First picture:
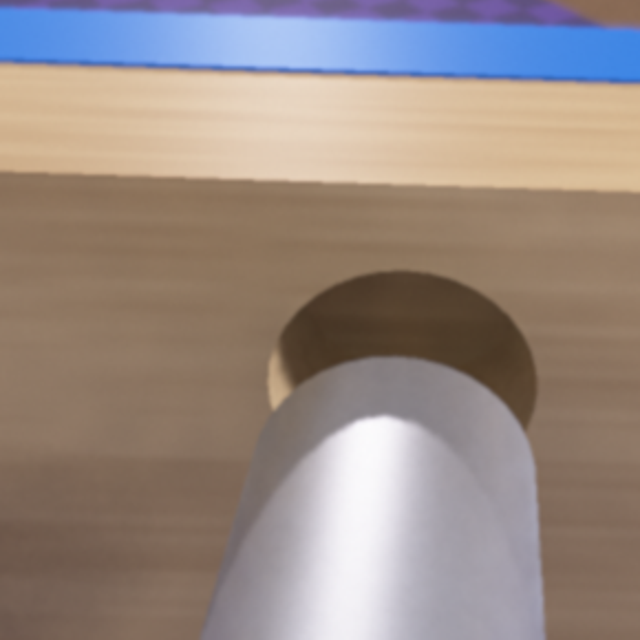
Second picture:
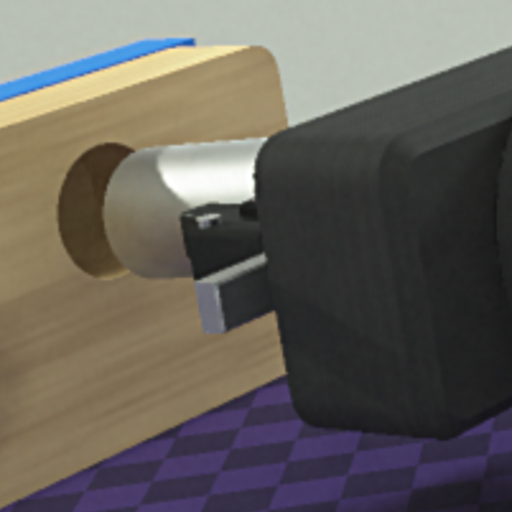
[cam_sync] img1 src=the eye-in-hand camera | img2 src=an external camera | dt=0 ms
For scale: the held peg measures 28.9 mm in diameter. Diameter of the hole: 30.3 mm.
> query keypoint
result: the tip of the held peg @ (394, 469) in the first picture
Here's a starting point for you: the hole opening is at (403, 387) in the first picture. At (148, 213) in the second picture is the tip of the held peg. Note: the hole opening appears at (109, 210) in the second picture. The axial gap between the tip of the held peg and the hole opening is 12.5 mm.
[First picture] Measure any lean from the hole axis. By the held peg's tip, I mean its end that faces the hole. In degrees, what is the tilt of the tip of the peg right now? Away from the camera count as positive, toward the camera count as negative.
+4°
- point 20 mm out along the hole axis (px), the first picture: (388, 521)
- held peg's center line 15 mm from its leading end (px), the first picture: (382, 579)
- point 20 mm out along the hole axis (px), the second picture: (171, 212)
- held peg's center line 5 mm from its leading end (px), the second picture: (163, 212)
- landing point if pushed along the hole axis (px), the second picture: (110, 212)
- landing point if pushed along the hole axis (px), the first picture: (403, 390)
